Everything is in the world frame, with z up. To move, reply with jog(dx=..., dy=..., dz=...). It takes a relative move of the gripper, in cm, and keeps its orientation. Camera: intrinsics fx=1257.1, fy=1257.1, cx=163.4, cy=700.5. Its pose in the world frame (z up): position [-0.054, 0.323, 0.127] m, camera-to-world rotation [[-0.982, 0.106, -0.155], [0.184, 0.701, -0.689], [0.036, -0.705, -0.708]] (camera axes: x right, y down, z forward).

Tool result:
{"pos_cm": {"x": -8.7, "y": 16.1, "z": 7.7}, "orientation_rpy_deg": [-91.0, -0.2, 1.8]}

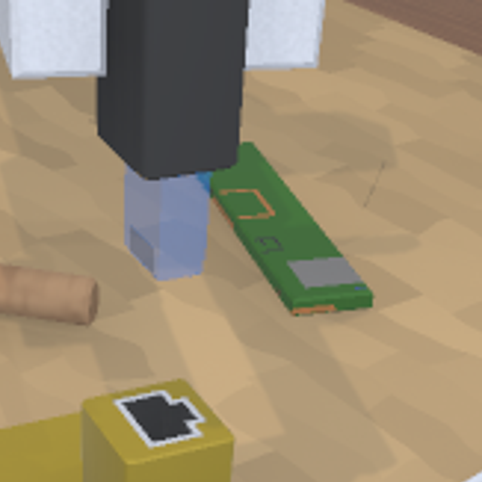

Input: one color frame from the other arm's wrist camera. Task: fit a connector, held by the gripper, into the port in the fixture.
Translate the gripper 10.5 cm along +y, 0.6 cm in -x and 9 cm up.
jog(dx=-0.6, dy=10.5, dz=9.0)
